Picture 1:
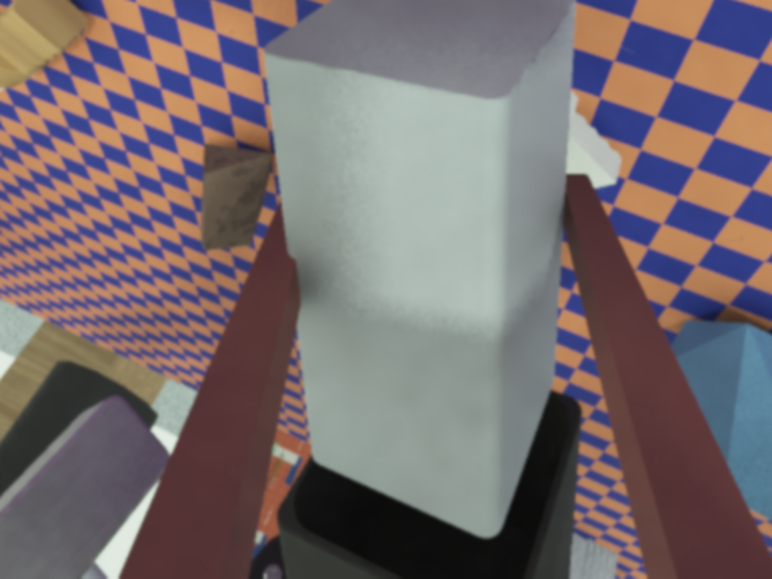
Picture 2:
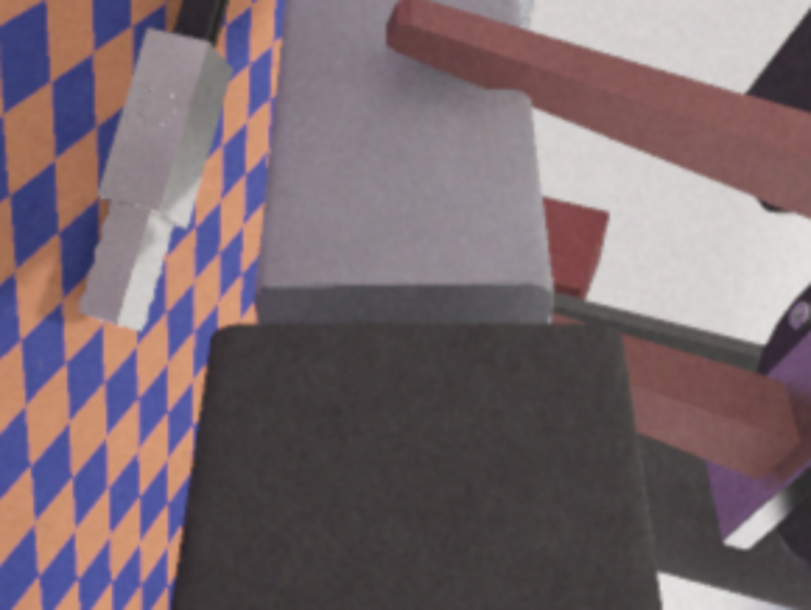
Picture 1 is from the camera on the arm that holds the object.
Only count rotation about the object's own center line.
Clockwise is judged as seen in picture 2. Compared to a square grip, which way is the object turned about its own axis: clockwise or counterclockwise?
Counterclockwise

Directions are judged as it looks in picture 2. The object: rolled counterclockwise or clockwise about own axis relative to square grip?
Counterclockwise

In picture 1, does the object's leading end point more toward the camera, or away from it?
Away
